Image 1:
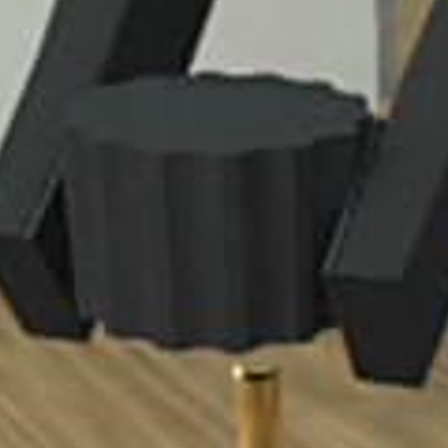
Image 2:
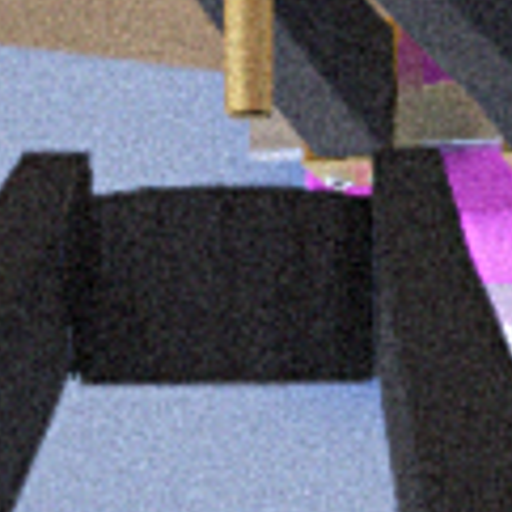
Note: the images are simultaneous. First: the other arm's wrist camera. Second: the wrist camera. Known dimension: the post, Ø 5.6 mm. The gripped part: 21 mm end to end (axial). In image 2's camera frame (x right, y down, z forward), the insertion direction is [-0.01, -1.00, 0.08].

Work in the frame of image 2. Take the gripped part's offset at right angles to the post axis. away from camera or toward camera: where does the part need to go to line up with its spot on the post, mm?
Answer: toward camera, 2 mm
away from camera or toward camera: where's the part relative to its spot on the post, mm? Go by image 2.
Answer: away from camera, 2 mm
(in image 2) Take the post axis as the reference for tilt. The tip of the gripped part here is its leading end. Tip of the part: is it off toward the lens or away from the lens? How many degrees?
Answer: Away from the lens, 2°
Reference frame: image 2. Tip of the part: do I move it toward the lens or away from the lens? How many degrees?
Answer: Toward the lens, 2°
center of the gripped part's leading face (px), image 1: (226, 295)
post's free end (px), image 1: (257, 366)
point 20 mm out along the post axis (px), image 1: (248, 203)
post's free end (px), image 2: (248, 118)
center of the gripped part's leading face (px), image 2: (227, 202)
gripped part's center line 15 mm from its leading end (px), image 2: (228, 331)
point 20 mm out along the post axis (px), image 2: (249, 291)
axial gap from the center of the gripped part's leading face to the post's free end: 10 mm
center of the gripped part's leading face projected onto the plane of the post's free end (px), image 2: (227, 121)
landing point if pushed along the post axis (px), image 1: (231, 370)
